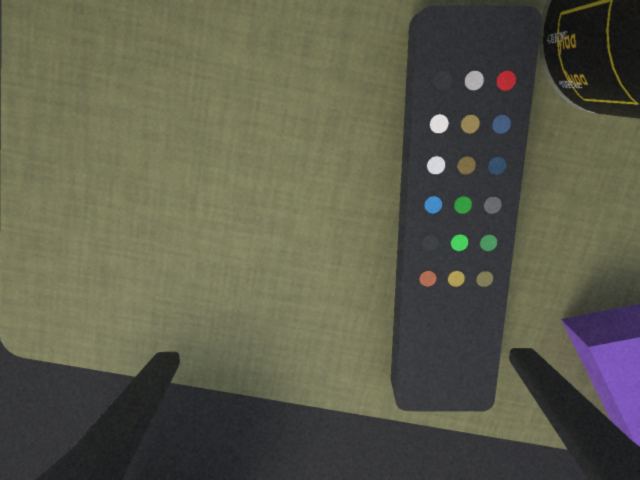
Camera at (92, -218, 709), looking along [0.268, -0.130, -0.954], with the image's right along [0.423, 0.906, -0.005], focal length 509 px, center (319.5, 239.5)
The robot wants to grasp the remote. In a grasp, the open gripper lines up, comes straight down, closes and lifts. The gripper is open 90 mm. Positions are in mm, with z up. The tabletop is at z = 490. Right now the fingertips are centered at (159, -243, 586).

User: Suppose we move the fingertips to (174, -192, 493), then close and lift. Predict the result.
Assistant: It's held firmly, and lifts cleanly.

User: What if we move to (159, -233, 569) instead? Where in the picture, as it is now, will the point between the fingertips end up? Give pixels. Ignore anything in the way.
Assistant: (372, 315)

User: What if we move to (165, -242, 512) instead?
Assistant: (344, 274)

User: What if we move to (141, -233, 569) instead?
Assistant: (347, 263)

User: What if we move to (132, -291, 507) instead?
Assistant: (206, 249)

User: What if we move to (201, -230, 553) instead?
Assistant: (423, 388)
